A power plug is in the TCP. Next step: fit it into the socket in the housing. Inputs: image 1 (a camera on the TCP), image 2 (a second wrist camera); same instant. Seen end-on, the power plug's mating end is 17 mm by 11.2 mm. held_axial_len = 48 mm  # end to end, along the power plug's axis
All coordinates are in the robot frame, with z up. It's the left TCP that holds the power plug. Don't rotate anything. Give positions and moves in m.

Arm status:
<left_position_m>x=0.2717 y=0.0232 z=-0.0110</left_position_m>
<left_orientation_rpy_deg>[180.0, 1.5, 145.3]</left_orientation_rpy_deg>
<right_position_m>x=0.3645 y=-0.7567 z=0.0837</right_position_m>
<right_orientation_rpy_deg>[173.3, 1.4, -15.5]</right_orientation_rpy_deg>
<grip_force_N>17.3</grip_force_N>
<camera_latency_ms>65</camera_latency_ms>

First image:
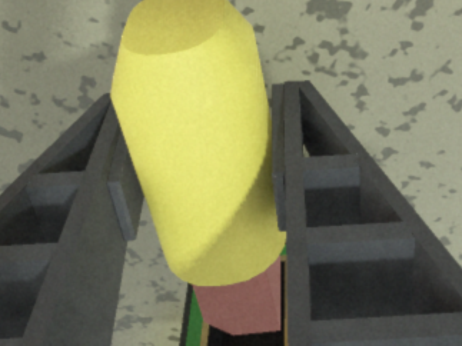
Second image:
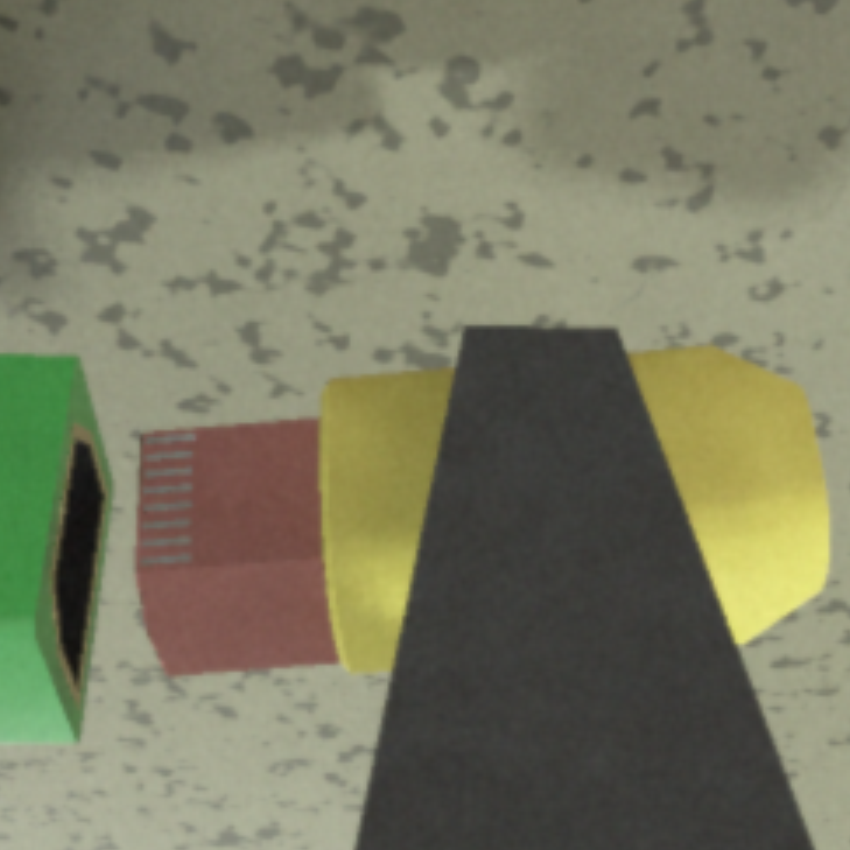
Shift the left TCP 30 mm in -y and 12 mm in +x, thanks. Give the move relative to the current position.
x=0.0120 y=-0.0300 z=0.0000
